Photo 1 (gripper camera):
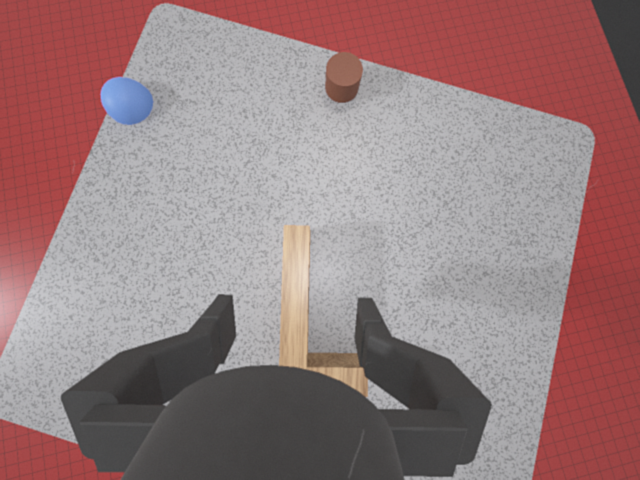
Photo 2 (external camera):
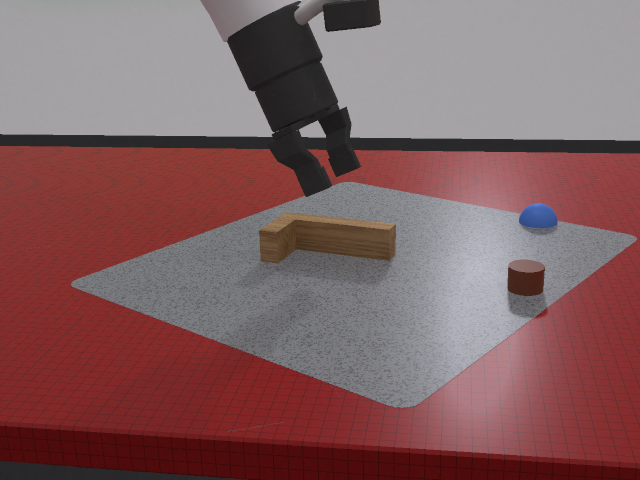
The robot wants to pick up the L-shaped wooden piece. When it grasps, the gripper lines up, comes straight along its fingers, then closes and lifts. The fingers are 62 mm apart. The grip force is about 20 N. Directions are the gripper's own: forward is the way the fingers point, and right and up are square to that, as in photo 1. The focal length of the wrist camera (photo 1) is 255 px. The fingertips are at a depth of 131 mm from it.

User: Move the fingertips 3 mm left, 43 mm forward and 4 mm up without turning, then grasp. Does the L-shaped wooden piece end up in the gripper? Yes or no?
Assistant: Yes
